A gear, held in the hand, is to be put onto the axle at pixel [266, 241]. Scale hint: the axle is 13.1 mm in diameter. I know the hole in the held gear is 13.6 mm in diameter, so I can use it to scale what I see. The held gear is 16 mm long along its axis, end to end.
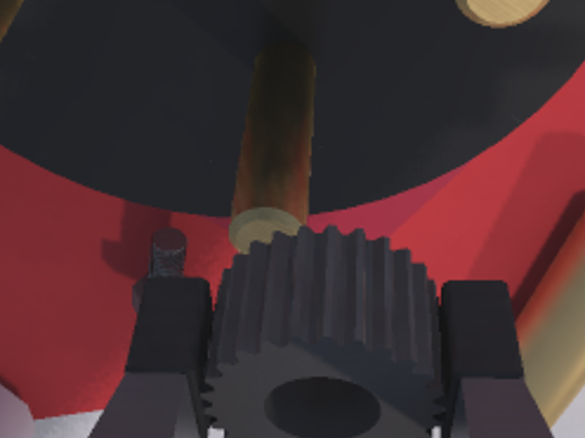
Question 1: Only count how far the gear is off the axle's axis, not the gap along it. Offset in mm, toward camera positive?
17.9 mm
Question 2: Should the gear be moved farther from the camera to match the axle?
Yes
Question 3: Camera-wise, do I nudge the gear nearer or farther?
farther
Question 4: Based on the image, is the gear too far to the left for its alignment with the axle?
No
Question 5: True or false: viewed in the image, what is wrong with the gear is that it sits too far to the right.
True
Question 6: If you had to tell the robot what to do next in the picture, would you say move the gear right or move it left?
I'd say move it left.
